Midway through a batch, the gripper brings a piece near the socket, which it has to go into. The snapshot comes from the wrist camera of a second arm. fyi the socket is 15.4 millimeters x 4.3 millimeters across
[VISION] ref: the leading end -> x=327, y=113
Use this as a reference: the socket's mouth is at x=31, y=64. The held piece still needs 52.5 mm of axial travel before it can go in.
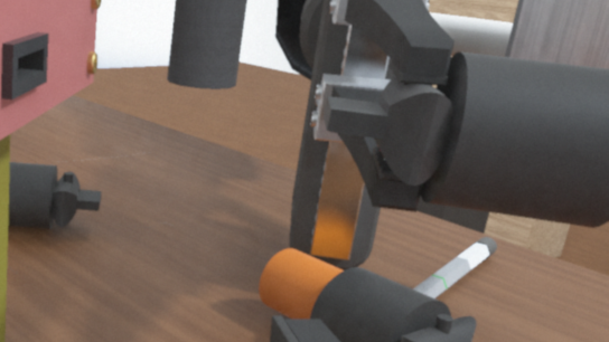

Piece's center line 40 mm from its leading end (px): x=573, y=146
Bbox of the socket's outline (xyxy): [17, 48, 44, 83]
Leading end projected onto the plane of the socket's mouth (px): x=43, y=84

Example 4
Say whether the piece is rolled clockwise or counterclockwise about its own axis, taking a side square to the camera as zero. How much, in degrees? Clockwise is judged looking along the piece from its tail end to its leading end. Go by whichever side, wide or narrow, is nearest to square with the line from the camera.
Counterclockwise, 8.5 deg

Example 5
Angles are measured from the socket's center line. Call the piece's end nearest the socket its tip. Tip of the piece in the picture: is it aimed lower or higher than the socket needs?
higher

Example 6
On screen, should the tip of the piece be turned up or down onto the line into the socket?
down

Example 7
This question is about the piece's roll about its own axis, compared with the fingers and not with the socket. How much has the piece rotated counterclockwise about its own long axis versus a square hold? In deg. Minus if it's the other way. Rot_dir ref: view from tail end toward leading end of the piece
-1.5

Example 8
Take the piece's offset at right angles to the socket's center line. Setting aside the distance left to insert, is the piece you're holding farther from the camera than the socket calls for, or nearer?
Farther
